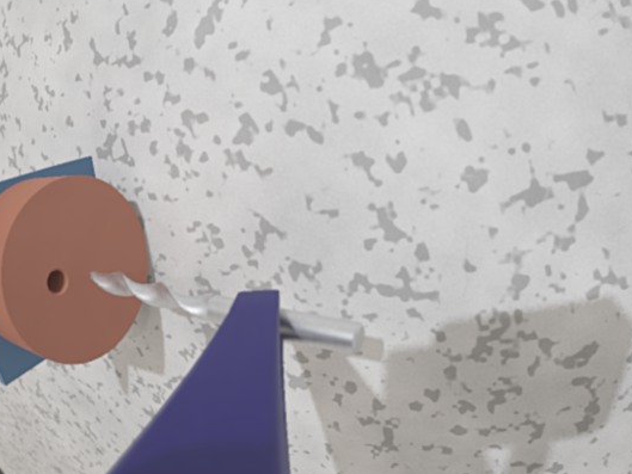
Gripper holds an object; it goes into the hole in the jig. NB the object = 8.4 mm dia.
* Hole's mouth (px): [57, 281]
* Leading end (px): [97, 277]
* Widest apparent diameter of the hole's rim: 23 px
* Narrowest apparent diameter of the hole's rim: 18 px
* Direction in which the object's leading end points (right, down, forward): [-0.89, -0.07, 0.44]
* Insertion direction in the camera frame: [-0.91, -0.01, 0.41]
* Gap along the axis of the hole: 8.7 mm
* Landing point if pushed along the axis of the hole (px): [83, 274]
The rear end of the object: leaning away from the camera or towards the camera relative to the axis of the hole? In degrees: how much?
1 degree towards
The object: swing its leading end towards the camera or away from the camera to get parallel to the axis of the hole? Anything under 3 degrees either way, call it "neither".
neither
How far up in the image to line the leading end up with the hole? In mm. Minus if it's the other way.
-4.6
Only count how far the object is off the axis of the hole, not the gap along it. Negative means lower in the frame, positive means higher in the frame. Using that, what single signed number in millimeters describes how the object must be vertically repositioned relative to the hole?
-4.6 mm
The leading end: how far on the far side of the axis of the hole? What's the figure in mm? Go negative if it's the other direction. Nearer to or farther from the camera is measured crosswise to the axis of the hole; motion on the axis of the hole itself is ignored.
12.0
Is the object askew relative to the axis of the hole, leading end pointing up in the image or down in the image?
Up
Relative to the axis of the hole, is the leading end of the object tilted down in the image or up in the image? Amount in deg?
4 degrees up
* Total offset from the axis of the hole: 12.8 mm
